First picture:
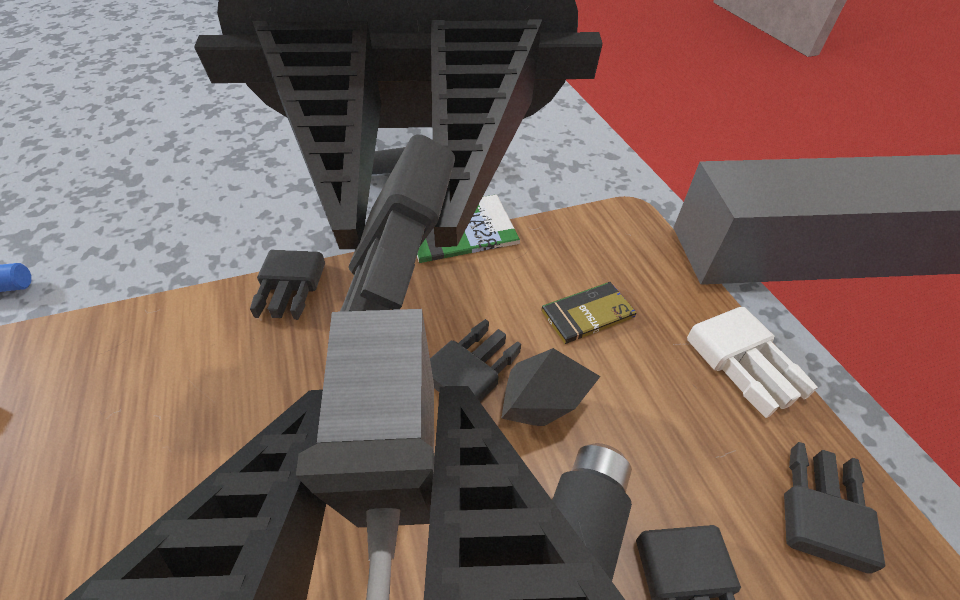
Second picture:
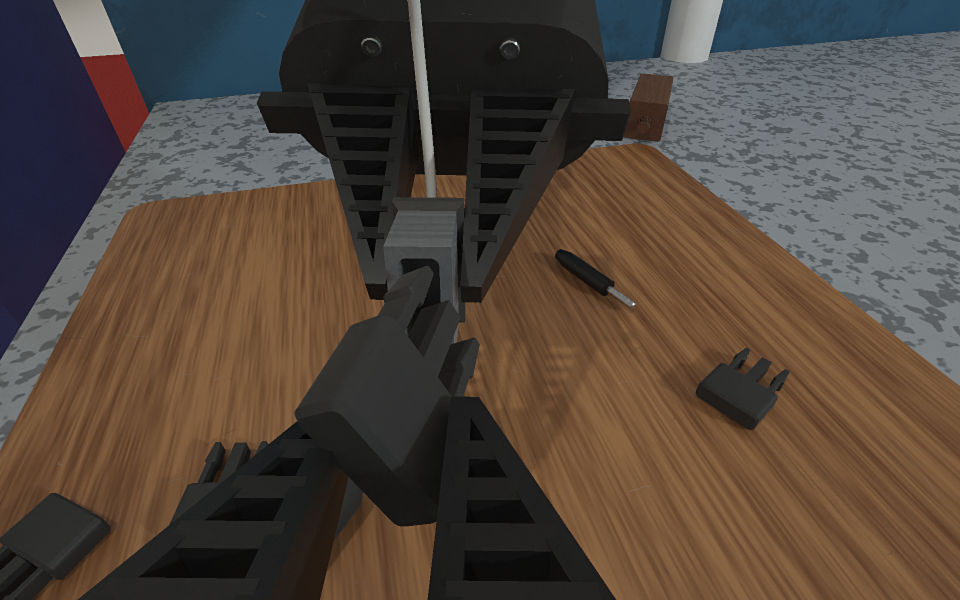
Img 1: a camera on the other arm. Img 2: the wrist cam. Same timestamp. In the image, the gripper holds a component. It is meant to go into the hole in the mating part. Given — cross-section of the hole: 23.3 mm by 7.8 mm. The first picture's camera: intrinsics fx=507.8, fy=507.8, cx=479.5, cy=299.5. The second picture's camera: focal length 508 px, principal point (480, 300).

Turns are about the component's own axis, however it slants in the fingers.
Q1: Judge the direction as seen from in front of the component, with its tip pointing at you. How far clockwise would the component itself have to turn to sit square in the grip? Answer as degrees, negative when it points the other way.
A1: -29

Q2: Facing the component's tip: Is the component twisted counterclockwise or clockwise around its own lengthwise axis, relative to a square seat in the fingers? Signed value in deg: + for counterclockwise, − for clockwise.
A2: -29

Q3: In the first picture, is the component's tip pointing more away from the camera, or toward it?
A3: Toward

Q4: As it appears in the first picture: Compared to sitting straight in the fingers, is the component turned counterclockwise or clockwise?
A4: Clockwise
